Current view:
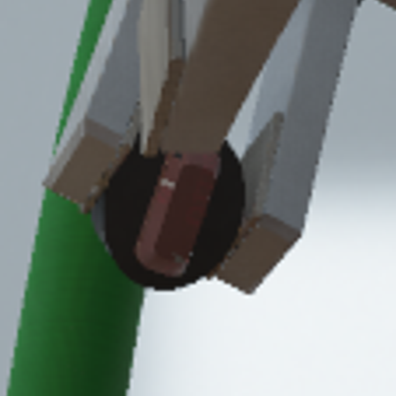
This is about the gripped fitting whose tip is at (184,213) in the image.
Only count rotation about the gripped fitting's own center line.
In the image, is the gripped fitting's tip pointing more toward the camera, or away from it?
Toward
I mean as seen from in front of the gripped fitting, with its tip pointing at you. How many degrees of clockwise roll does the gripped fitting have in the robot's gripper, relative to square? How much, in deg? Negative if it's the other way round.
-9
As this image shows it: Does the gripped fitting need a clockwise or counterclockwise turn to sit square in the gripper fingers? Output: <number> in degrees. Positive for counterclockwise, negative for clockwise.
-9
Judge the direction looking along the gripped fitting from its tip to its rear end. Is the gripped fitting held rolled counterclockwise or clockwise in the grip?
Counterclockwise
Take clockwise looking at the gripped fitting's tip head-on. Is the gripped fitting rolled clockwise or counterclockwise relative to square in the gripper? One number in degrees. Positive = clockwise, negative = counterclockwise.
-9
